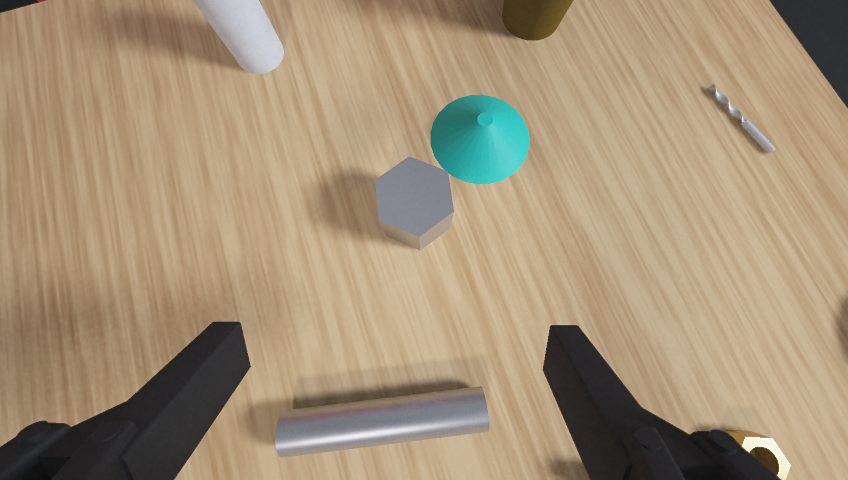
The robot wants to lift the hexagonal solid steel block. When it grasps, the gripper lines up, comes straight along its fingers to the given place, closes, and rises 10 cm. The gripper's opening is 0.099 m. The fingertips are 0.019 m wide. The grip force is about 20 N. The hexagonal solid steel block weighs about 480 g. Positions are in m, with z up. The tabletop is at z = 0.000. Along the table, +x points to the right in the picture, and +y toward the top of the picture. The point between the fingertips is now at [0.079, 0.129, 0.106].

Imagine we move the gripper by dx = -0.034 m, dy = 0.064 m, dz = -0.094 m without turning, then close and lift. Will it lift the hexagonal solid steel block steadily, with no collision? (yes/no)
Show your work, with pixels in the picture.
Open fingertips: [279, 230] and [433, 231]
Their height above the table: 0.013 m
Way in: a finger hits the hexagonal solid steel block at [435, 227].
Answer: no

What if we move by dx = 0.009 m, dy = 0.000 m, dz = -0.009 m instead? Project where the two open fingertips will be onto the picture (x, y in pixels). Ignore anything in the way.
[283, 343] and [563, 346]

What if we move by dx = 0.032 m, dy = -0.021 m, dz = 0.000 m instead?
[339, 415] and [654, 419]

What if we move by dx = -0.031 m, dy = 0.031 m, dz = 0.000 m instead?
[168, 253] and [450, 256]

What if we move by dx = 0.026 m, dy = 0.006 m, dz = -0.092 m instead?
[369, 323] and [535, 325]

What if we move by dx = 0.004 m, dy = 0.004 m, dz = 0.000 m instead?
[260, 334] and [558, 337]

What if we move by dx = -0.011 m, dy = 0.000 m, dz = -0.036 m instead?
[263, 339] and [491, 342]

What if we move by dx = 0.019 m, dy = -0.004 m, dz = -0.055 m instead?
[343, 345] and [547, 347]
